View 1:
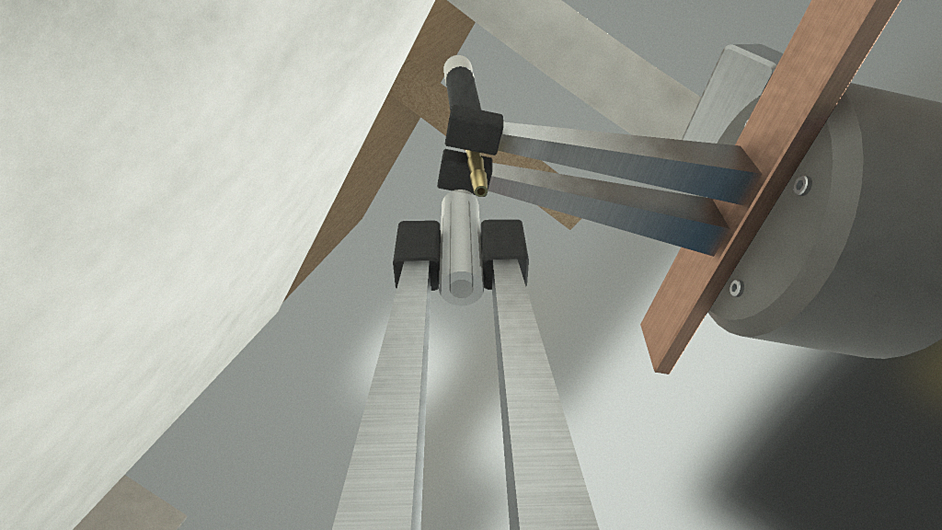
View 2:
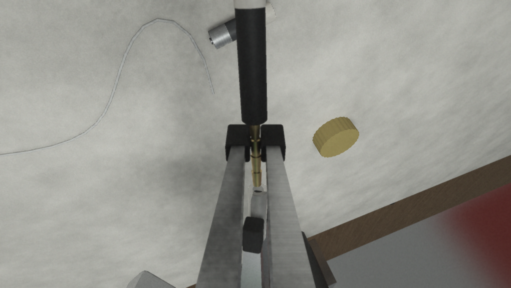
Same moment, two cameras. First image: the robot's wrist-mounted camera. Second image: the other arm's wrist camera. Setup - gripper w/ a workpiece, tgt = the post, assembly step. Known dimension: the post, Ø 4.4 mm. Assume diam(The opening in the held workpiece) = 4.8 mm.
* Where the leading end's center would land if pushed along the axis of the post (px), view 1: (458, 189)
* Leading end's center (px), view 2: (258, 188)
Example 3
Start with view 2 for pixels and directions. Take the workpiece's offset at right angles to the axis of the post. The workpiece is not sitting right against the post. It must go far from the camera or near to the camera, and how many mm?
Near to the camera, by 6 mm.
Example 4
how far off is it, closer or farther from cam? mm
farther, 6 mm
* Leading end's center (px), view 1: (460, 205)
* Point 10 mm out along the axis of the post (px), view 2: (257, 203)
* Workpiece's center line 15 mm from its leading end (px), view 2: (257, 212)
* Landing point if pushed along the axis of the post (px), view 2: (257, 176)
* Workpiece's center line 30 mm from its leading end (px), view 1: (461, 284)
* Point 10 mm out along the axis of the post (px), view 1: (485, 214)
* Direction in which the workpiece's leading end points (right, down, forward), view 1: [-0.02, -0.61, 0.79]
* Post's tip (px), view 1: (481, 191)
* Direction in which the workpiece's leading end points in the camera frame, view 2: [0.01, -0.83, -0.55]
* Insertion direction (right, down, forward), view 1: [-0.09, -0.66, 0.75]
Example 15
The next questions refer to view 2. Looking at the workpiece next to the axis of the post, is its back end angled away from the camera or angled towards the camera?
Away
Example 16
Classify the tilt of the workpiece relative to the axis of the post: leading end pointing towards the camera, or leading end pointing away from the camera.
Towards
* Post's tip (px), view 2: (257, 184)
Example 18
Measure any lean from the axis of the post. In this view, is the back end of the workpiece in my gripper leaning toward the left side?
Yes
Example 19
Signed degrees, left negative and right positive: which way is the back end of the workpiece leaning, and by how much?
-3°
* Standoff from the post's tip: 7 mm
